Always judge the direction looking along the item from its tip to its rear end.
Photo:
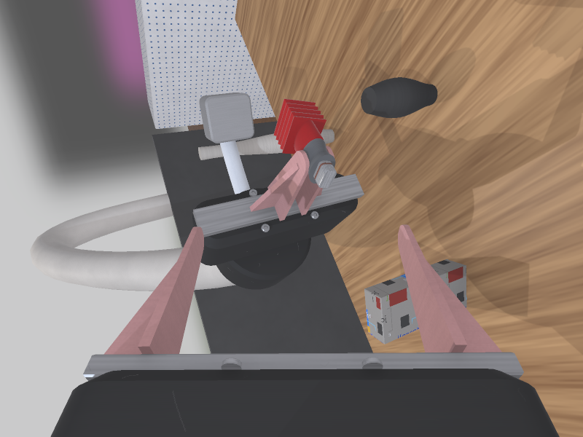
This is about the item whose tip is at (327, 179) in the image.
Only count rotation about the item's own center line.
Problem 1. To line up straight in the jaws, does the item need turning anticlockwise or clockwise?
anticlockwise
